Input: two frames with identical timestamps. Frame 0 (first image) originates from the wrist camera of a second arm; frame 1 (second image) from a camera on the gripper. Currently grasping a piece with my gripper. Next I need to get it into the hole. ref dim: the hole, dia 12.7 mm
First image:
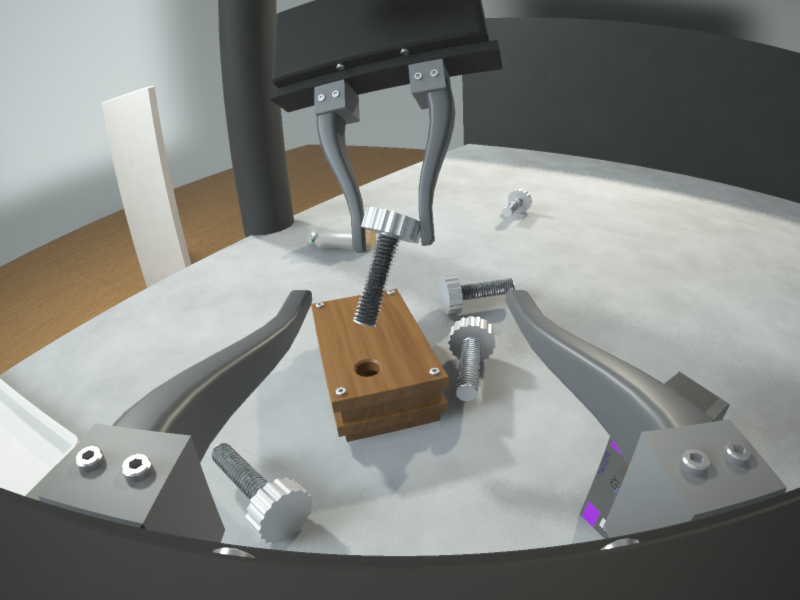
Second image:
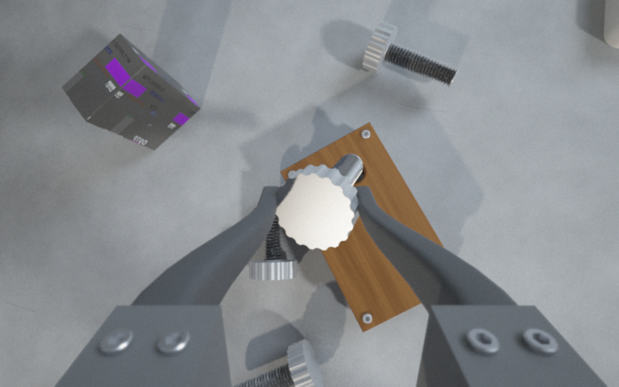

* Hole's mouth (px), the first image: (367, 367)
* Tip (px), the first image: (364, 324)
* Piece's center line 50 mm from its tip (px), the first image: (393, 224)
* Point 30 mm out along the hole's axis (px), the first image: (361, 317)
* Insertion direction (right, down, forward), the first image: [0.05, 0.87, 0.50]
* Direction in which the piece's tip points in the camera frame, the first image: [-0.28, 0.96, 0.06]
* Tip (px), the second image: (351, 165)
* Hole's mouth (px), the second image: (352, 171)
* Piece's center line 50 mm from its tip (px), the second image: (316, 208)
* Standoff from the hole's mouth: 2.5 cm
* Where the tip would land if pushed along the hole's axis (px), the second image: (352, 175)
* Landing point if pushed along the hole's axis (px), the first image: (369, 365)

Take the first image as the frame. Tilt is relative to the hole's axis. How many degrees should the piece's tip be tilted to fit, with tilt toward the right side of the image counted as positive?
22°

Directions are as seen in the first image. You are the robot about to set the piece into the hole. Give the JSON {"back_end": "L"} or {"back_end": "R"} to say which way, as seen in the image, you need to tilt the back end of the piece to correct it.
{"back_end": "L"}

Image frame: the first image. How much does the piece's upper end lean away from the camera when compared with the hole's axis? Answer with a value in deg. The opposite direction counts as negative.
24

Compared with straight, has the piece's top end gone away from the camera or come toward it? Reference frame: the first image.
Away

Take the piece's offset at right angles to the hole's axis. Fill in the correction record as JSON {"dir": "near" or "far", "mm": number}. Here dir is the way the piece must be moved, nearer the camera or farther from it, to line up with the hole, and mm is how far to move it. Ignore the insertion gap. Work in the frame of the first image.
{"dir": "near", "mm": 2}

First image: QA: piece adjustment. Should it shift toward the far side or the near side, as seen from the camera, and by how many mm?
Near side, 2 mm

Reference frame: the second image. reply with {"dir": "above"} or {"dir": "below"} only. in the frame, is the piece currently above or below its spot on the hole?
{"dir": "below"}

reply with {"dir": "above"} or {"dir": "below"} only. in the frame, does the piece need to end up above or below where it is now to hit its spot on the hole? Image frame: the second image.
{"dir": "above"}
